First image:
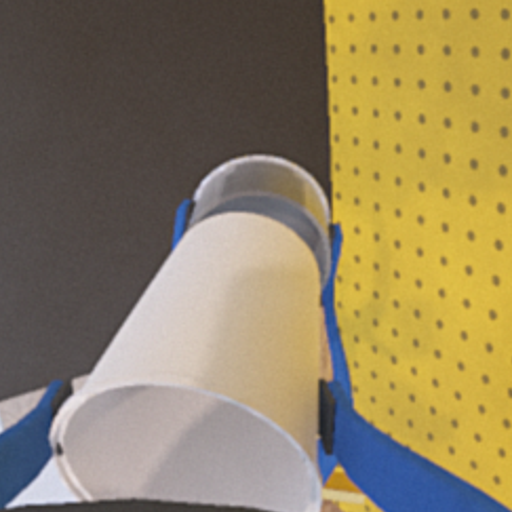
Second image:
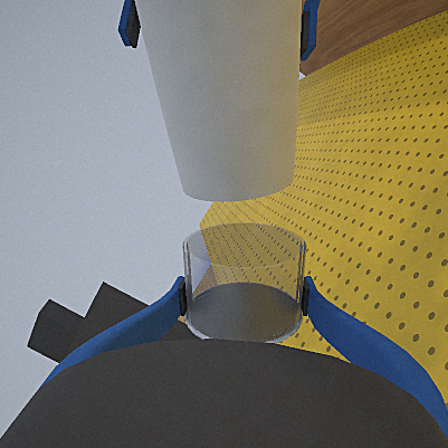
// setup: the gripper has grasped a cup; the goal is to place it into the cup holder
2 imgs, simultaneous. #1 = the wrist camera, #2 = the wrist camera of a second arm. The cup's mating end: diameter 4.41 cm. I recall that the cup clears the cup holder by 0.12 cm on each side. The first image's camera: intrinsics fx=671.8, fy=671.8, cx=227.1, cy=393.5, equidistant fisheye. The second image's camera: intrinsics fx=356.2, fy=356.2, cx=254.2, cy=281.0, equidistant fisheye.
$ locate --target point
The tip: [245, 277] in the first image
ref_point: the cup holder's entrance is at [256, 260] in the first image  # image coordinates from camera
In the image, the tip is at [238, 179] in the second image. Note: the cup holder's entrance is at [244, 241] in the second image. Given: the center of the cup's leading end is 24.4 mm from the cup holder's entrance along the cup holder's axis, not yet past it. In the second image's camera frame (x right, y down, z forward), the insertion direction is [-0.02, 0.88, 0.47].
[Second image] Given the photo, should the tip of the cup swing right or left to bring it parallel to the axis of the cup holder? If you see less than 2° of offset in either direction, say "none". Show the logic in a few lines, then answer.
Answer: Tip at [238, 179]
50 mm back along its center line: [224, 51]
If it were straight, that would be at [239, 52]
The difference has a component of 14.7 px left
At about 2.78 px/mm, that's 14.7 / 2.78 = 5.3 mm
Its back end leans asin(5.3 / 50) = 6° that way, so its tip points right
Final answer: left
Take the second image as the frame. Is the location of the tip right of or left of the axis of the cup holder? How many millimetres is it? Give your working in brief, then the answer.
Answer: Tip at [238, 179], cup holder at [244, 241]
Gap along the axis ≈ 24.4 mm
Pushed straight in, it lands at [237, 236]
Its miss has a component of 7.0 px left
Scale that way ≈ 2.44 px/mm
Offset = 7.0 / 2.44 = 2.9 mm
Final answer: left, 2.9 mm
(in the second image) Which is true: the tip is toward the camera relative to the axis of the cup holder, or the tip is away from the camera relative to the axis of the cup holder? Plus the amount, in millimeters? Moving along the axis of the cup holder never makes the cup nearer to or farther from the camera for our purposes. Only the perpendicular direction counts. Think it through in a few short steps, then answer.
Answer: The second image: tip at [238, 179], cup holder at [244, 241]
The first image: tip at [245, 277], cup holder at [256, 260]
Let g be the gap along the axis, d the offset away from the second image's camera, and s the offset to the right in the second image
s ≈ -2.9 mm
In the second image it looks 24.8 mm out along the axis: 0.93 g + 0.37 d = 24.8
In the first image it looks 5.3 mm out along the axis: 0.44 g - 0.9 d + 0.02 s = 5.3
Solving: g = 24.3 mm, d = 5.9 mm
Final answer: away, 5.9 mm
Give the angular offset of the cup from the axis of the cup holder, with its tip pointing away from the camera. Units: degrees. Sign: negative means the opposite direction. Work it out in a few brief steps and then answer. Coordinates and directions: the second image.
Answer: If it were straight, the cup would be seen about 78° from end-on
It's seen about 70° from end-on
Its back end leans 78 - 70 = 8° toward the camera, so its tip points away from the camera
Final answer: 8
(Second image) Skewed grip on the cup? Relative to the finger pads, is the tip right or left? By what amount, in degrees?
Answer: right, 12°
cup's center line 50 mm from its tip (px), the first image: [208, 394]
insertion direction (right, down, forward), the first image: [0.08, -0.60, 0.79]
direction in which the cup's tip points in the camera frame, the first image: [0.20, -0.69, 0.69]
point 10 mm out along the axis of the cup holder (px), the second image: [244, 218]
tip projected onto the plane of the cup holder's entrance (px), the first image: [249, 243]
